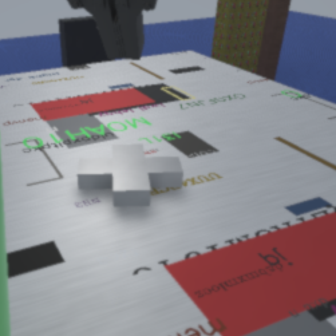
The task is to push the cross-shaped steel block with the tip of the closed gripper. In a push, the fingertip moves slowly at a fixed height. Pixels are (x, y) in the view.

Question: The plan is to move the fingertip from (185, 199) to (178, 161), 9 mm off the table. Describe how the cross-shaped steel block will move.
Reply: It slides, and turns counterclockwise by about 40° (seen from above).
